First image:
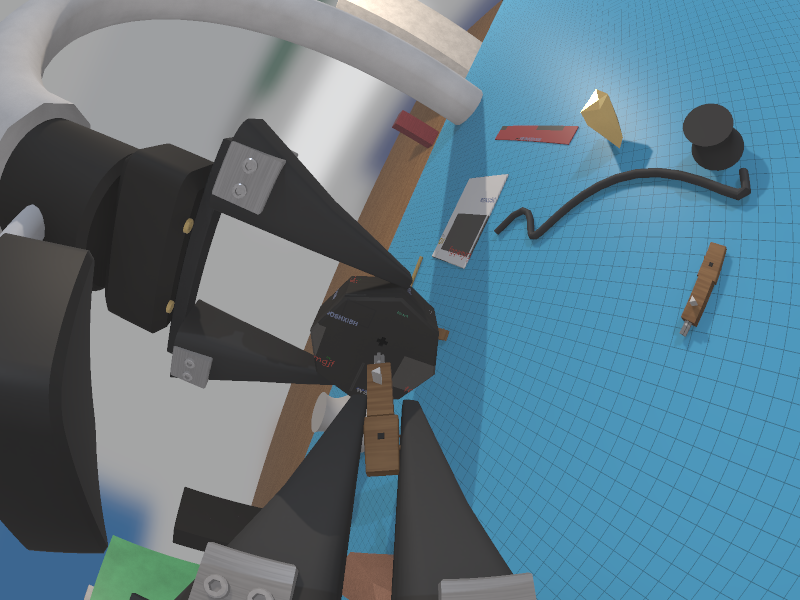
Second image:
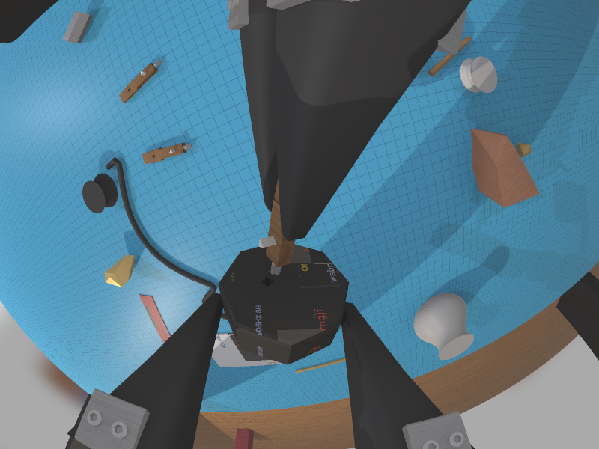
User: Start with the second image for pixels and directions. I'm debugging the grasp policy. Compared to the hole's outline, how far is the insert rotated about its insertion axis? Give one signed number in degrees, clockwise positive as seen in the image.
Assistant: -29°

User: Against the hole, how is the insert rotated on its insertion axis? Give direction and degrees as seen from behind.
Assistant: Anticlockwise 29°

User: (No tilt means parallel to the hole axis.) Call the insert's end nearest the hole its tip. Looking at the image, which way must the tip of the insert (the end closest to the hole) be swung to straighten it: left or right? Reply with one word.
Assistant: right

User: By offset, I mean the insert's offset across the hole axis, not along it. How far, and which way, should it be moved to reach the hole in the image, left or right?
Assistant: 2.9 mm left

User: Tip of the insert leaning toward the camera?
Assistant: Yes

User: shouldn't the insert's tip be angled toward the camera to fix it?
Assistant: no

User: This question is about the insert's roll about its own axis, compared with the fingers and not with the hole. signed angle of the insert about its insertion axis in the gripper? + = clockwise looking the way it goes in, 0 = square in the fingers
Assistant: -10°

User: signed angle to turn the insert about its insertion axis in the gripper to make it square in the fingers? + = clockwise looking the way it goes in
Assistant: +10°
